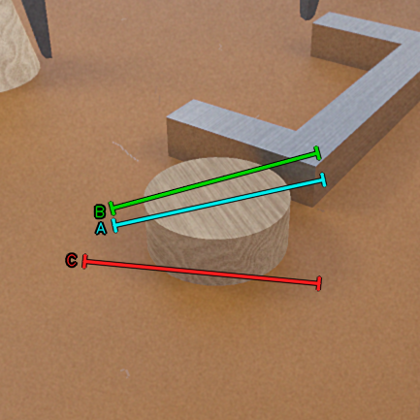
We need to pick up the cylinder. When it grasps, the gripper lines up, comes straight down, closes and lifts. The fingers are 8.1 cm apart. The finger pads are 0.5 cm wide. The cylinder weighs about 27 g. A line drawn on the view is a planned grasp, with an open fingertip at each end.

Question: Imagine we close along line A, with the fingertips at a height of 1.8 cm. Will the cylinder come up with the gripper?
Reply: Yes
